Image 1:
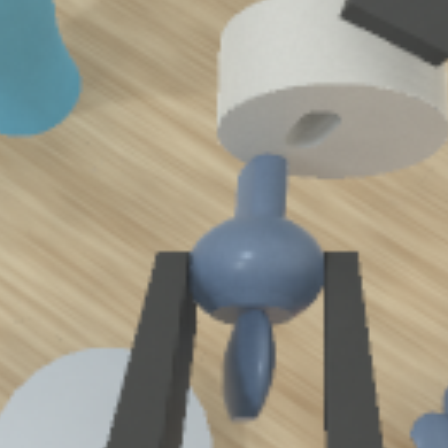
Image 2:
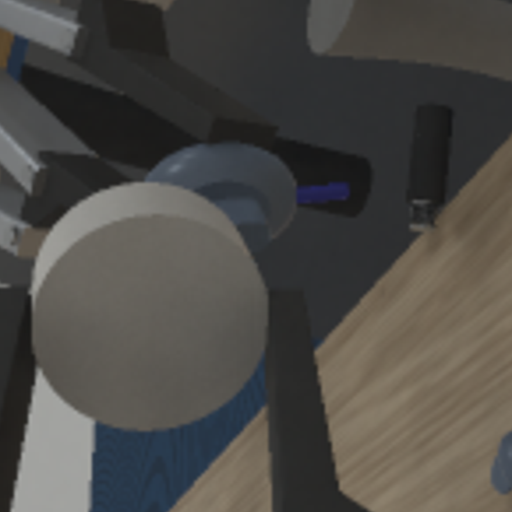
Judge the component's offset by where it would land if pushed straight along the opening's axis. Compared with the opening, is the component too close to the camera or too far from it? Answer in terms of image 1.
Too far
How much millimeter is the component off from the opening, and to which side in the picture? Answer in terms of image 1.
8.0 mm to the left
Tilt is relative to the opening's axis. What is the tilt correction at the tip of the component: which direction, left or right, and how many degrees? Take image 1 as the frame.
Left, 3°
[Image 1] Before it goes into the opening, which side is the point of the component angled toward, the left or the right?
It's angled toward the right.
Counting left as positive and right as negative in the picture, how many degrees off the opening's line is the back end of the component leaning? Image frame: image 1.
3°
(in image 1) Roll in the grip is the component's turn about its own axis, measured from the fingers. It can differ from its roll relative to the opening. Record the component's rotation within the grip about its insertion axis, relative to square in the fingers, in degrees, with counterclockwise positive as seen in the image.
-22°
